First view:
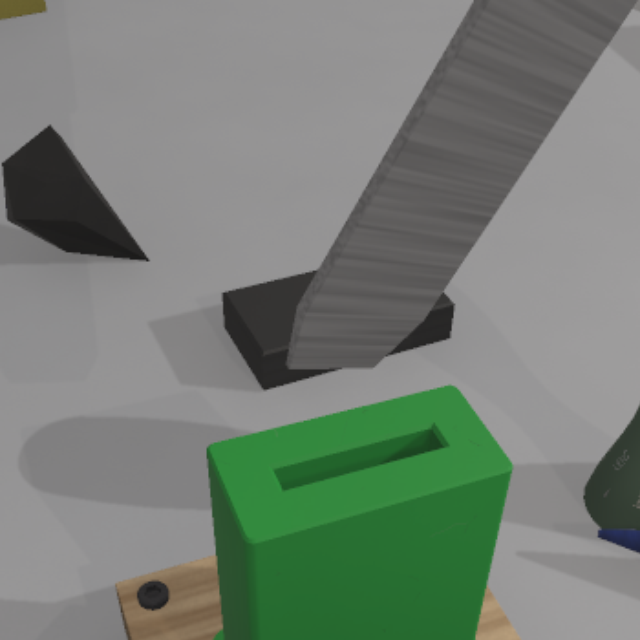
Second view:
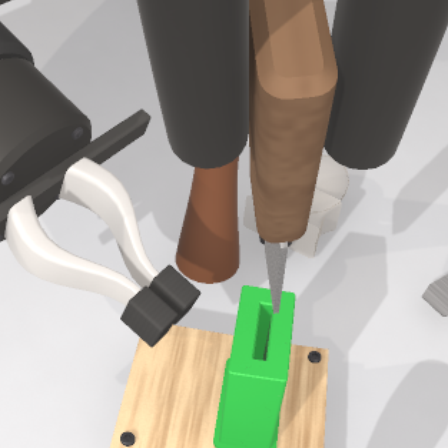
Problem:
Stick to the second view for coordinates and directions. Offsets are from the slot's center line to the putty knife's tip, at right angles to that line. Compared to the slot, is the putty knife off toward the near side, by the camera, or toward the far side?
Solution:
Toward the far side, 4 mm.
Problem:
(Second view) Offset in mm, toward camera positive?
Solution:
-4 mm
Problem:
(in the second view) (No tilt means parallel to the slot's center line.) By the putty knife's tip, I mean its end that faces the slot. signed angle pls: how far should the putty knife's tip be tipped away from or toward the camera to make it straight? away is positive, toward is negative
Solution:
-28°
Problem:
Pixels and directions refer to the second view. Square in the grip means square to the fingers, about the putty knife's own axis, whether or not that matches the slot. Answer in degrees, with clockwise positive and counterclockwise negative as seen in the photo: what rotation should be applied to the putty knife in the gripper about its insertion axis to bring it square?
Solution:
+7°
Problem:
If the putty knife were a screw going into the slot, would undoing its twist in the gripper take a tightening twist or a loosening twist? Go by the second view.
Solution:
It would take a tightening twist of 7 degrees.
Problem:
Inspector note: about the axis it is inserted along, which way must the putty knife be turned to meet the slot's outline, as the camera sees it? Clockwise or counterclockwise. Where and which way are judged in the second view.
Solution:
clockwise
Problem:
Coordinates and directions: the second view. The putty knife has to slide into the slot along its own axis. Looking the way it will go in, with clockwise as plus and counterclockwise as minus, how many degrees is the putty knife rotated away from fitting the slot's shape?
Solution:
-15°
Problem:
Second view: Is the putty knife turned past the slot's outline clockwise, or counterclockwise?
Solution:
counterclockwise
